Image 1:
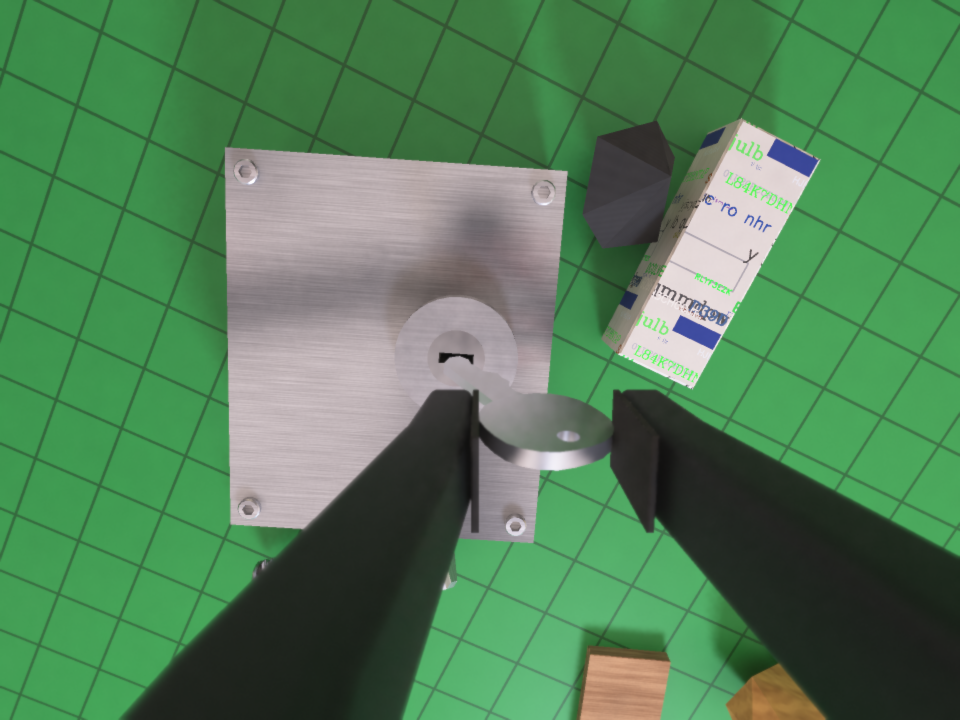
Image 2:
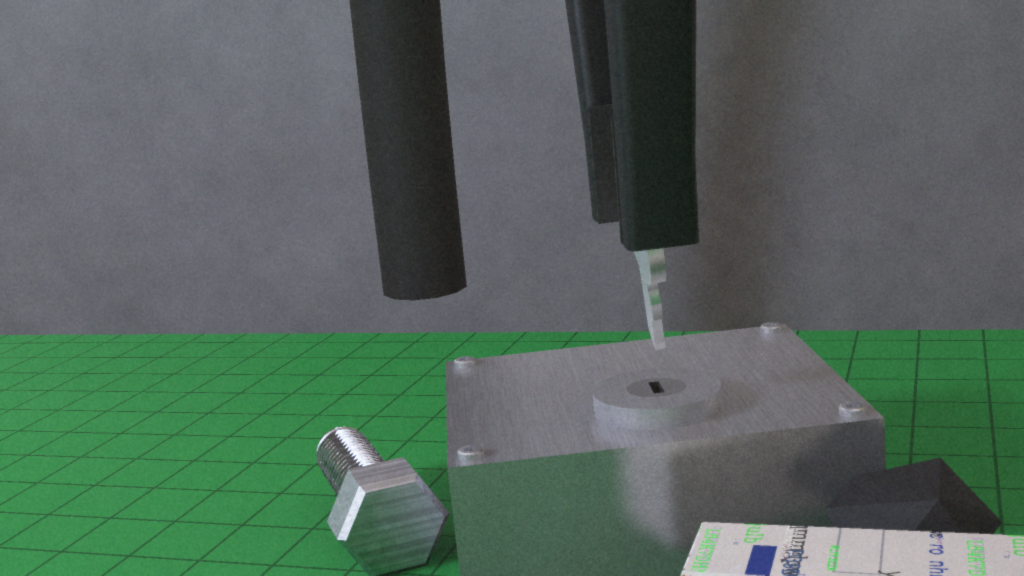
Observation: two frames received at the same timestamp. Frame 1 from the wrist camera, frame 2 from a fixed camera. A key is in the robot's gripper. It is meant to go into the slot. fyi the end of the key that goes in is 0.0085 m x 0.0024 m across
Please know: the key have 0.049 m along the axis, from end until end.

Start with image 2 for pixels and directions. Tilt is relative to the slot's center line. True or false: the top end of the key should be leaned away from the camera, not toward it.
True

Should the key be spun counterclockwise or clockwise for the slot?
Clockwise

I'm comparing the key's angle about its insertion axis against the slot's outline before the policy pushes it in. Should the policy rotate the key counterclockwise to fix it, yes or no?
No.

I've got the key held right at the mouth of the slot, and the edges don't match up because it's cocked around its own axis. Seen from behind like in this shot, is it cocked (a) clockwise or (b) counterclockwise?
b

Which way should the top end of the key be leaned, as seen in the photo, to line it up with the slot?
Right

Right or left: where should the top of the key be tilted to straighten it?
right

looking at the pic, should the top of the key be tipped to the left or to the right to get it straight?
right

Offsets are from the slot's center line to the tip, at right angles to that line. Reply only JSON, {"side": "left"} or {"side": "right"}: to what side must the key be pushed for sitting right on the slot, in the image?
{"side": "left"}
